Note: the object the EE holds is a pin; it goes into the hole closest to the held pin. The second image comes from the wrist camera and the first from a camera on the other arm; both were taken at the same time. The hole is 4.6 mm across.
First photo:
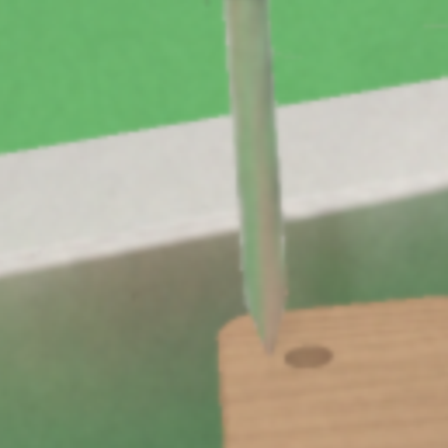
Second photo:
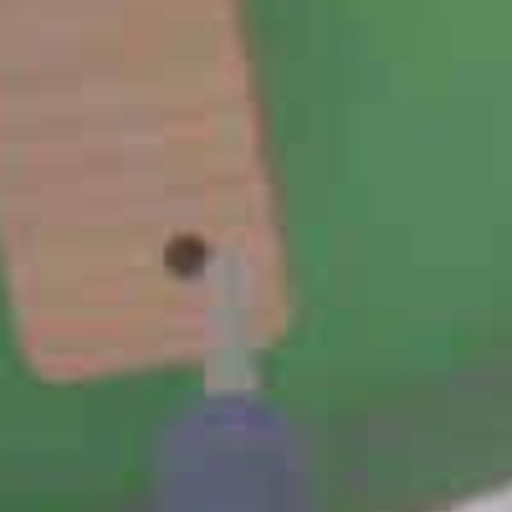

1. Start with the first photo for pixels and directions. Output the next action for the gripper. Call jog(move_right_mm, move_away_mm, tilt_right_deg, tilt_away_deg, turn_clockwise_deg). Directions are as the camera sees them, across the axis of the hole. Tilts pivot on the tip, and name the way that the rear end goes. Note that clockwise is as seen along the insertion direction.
jog(3.6, 1.7, 1, -1, 0)
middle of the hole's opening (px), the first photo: (308, 357)
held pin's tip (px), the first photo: (269, 354)
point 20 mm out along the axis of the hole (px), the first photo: (300, 164)
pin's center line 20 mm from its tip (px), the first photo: (256, 158)
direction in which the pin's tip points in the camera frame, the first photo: [0.01, 0.96, 0.27]
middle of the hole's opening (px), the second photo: (188, 258)
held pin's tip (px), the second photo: (224, 242)
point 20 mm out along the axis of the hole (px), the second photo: (183, 354)
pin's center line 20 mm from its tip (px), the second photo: (228, 341)
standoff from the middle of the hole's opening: 1.5 mm
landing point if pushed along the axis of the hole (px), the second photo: (224, 236)
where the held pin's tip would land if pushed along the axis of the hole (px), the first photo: (270, 368)

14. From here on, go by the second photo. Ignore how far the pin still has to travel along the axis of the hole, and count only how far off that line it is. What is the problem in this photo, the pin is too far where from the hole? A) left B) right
B

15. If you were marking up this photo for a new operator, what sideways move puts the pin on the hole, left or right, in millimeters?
Left, 3.3 mm
